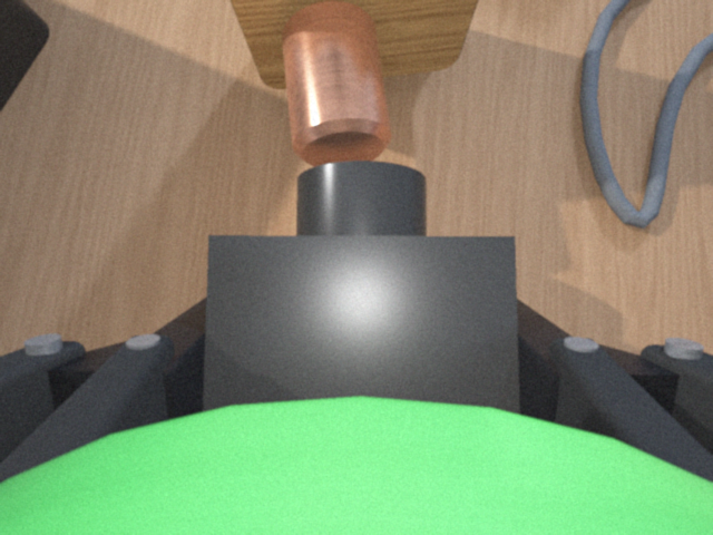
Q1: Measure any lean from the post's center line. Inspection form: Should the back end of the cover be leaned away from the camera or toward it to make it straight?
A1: The back end should be leaned 5° toward the camera.
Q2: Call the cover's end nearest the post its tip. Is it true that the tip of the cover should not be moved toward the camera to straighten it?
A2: Yes
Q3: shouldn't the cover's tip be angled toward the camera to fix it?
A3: no
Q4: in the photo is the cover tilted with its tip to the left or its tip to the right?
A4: right
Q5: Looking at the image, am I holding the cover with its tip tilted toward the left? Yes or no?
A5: No
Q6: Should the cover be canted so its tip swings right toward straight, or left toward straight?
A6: Left
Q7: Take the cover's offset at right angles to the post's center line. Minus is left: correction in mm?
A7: -3.4 mm
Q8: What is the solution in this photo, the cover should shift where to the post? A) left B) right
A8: A
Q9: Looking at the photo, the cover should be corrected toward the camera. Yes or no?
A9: No
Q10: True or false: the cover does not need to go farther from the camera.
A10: False
